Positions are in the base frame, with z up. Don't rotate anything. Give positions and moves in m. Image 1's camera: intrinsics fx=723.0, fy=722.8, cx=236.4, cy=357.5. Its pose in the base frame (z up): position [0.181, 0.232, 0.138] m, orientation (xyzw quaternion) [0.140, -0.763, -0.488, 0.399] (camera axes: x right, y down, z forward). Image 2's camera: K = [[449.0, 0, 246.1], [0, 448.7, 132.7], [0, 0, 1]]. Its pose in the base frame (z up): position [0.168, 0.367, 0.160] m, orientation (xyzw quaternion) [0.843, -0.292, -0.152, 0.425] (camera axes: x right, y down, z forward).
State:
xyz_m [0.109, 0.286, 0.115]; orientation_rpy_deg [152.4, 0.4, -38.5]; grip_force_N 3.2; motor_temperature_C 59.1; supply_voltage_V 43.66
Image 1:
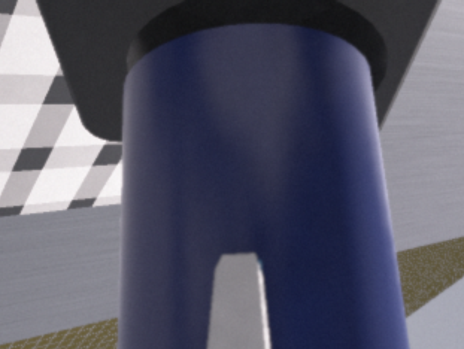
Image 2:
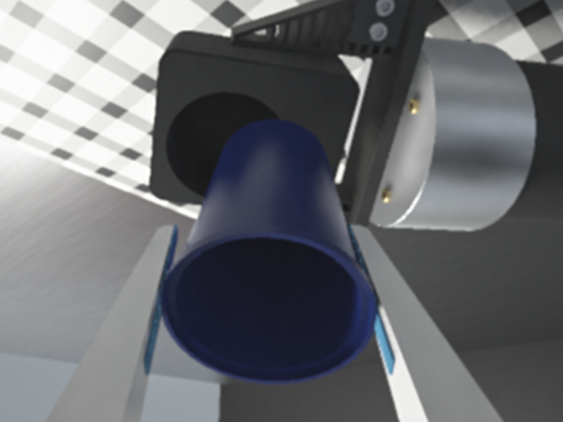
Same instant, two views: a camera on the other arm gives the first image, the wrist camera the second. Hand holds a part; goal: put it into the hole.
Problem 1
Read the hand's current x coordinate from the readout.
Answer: 0.109
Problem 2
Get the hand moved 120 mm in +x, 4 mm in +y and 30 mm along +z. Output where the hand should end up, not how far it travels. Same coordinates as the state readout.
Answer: [0.229, 0.290, 0.145]
